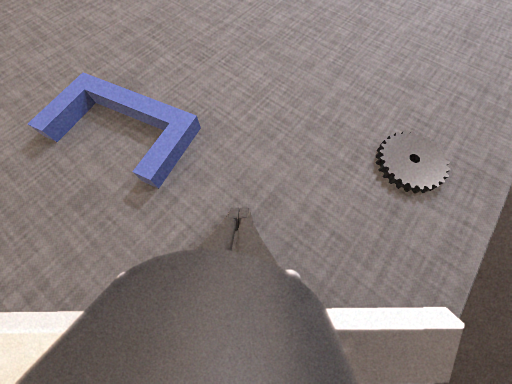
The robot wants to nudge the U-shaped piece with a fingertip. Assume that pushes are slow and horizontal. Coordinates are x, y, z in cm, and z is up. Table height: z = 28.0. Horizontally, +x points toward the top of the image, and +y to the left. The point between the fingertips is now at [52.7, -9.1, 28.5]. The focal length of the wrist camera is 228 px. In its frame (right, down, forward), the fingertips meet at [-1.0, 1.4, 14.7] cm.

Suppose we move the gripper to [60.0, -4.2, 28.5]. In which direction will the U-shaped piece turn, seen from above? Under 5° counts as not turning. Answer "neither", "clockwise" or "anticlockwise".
anticlockwise

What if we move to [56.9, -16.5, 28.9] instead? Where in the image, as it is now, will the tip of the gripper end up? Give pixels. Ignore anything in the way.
[346, 154]

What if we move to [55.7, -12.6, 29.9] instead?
[294, 161]

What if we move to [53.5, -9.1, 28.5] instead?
[240, 202]
